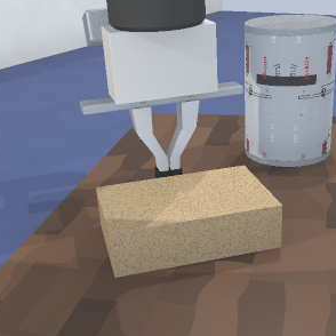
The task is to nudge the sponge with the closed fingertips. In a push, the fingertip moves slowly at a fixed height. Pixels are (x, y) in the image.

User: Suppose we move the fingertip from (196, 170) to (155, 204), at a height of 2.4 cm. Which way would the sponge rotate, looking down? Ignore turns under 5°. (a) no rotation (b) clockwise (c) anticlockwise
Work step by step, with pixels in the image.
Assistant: In the image, it goes mostly left.
The center of mass is at (185, 216). Projected to the push's height, it's at (184, 203).
The push's line passes above the center of mass.
Pushing left, above the center of mass, turns it counterclockwise.
Answer: c
